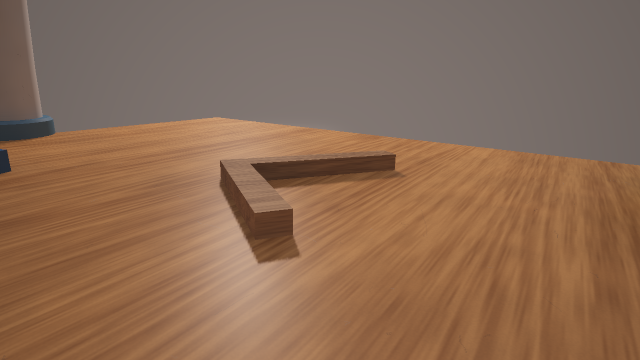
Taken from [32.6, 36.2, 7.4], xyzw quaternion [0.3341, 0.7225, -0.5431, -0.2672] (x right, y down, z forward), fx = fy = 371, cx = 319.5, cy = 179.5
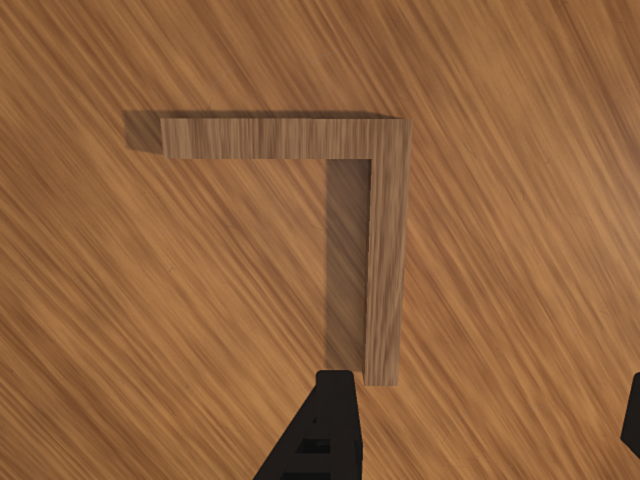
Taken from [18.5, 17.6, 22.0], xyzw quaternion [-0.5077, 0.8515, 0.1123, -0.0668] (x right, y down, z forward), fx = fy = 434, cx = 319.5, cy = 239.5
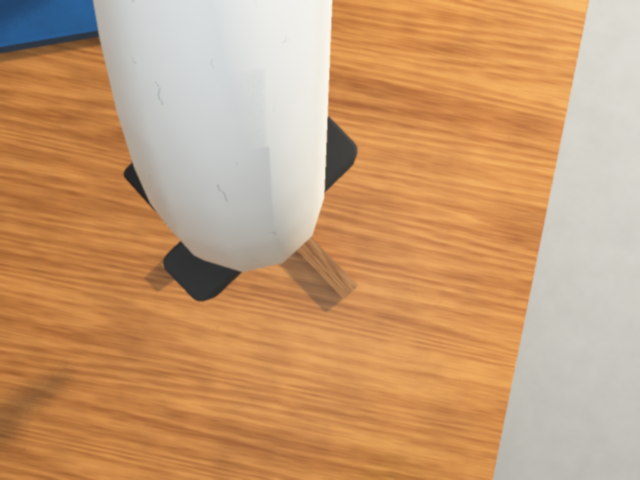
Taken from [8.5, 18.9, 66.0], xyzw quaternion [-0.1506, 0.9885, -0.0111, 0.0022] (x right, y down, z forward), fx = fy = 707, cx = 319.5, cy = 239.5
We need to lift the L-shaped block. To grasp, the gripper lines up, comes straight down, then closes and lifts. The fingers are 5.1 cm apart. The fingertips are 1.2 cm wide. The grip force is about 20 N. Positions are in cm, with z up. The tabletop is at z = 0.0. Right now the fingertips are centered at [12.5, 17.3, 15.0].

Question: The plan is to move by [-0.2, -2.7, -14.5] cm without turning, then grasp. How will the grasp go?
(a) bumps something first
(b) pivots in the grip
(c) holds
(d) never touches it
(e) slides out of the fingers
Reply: a

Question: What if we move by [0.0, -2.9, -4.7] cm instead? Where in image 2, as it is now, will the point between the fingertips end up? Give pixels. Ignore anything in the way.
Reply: [520, 259]
